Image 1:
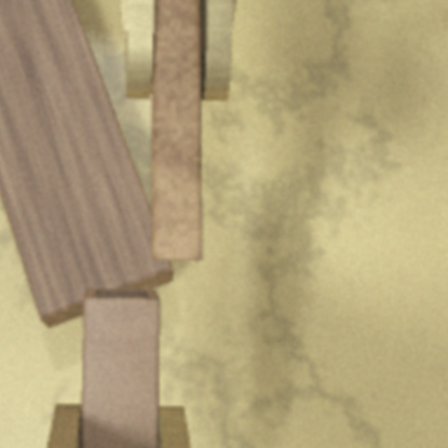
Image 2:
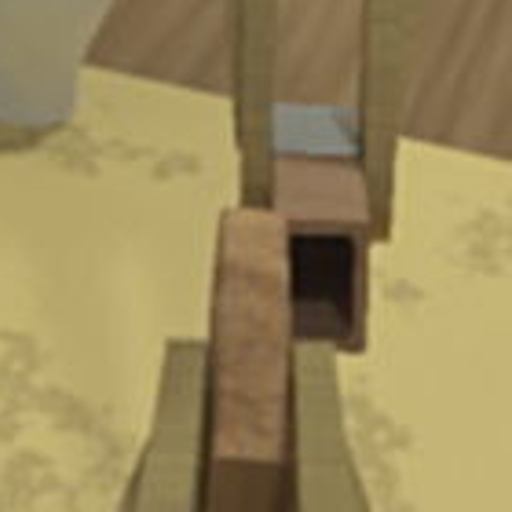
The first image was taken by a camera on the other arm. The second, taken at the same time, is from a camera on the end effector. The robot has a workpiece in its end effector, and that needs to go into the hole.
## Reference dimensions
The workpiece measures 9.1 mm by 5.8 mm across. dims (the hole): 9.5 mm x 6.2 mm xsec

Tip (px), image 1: x=177, y=259
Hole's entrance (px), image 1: x=121, y=293
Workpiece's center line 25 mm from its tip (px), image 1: x=176, y=46
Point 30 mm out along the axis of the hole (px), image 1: x=125, y=40
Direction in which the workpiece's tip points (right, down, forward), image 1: [-0.01, 0.96, -0.28]
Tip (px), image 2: x=248, y=259
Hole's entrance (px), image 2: x=319, y=286
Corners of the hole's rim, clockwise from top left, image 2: x=285, y=232, x=356, y=234, x=353, y=340, x=282, y=338
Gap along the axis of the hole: 4.3 mm
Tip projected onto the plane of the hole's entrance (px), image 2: x=248, y=238
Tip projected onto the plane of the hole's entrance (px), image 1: x=177, y=298

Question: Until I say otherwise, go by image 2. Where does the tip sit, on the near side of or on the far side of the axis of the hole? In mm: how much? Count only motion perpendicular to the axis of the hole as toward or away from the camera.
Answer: Near side, 4.5 mm

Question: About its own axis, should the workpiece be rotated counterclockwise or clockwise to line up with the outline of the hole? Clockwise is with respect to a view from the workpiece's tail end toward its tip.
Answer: Counterclockwise

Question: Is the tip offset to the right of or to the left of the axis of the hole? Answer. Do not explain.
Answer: Left

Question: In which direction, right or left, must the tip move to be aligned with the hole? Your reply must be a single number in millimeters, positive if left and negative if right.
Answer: -6.1

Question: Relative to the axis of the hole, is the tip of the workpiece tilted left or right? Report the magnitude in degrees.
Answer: 0°

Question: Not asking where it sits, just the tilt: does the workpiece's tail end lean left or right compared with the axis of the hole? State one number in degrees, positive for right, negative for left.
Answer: 0

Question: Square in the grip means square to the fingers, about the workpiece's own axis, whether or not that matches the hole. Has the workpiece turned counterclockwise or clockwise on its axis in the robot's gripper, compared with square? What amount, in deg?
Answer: Clockwise, 5°

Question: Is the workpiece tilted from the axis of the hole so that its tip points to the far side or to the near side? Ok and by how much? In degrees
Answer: Near side, 5°

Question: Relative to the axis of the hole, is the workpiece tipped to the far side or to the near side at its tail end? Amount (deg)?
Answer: Far side, 5°

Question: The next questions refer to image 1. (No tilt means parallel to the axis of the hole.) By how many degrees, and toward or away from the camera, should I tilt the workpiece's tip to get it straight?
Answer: 5 degrees, away from the camera.

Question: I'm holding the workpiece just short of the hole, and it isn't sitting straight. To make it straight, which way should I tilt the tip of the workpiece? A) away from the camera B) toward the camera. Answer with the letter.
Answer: A
